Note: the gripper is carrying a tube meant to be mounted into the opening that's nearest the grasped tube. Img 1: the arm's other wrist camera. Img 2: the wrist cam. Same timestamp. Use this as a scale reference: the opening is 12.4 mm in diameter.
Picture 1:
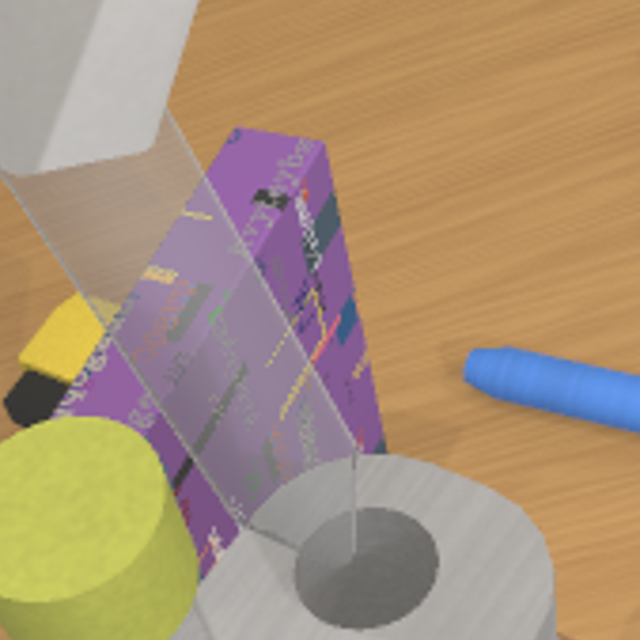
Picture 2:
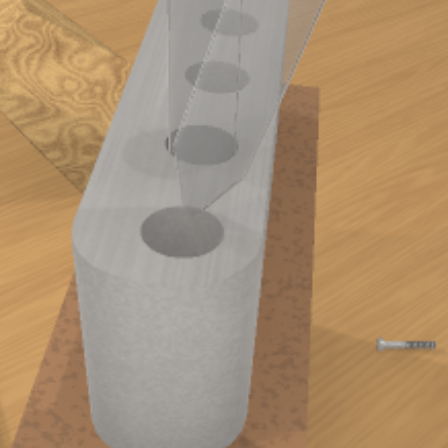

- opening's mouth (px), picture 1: (365, 567)
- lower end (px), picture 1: (339, 554)
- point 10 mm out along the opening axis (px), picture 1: (348, 500)
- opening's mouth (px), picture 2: (182, 231)
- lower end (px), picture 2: (191, 209)
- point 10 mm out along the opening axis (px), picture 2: (183, 177)
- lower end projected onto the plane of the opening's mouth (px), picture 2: (191, 225)
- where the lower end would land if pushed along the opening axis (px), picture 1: (345, 575)
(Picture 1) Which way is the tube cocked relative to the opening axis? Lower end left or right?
right
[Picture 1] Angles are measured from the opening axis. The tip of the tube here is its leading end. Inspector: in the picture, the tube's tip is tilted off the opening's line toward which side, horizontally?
Right
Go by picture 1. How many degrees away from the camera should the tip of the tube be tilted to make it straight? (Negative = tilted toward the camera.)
11°
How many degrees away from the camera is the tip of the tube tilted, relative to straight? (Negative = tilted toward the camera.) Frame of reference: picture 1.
-11°
